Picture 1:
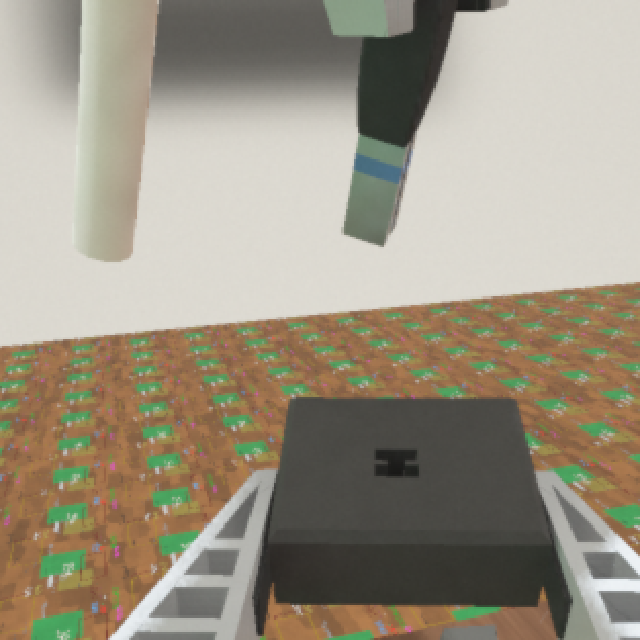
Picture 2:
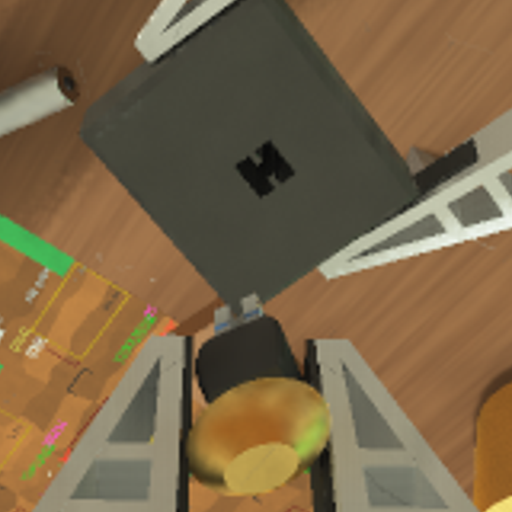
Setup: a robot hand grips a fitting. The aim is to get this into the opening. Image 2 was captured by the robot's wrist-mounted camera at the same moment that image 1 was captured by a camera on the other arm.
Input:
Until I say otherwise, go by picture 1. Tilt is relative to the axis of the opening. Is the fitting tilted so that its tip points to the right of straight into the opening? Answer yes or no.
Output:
no
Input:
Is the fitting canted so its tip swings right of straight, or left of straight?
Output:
Left
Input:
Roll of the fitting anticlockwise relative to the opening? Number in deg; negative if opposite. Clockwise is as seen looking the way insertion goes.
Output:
-15.3
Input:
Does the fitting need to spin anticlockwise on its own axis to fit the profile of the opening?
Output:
Yes
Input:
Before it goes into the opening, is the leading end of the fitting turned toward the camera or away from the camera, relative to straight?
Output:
away
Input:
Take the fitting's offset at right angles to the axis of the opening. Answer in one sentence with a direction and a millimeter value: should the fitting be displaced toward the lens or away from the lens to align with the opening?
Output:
It should be displaced 8.9 mm toward the lens.
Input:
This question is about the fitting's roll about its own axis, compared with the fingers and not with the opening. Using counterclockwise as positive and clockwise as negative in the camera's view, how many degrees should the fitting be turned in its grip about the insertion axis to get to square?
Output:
-24.5°
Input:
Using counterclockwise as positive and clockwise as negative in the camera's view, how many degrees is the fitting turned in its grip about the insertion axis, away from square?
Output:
+24.5°
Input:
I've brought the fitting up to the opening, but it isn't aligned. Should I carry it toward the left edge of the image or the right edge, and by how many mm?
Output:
The right edge, 4.8 mm
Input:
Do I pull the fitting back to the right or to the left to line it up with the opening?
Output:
right
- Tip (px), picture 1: (369, 230)
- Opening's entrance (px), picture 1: (396, 462)
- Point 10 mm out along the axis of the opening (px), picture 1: (398, 413)
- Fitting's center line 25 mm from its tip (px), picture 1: (408, 36)
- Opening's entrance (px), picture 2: (265, 170)
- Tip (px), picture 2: (243, 321)
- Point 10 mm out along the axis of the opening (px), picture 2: (267, 192)
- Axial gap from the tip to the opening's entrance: 35.2 mm
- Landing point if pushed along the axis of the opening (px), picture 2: (238, 223)
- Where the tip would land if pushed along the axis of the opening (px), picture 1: (368, 429)
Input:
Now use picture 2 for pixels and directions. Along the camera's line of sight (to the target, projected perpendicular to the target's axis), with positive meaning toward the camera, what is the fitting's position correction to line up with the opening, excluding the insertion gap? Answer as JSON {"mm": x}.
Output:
{"mm": 8.8}
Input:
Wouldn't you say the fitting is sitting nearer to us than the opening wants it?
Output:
No
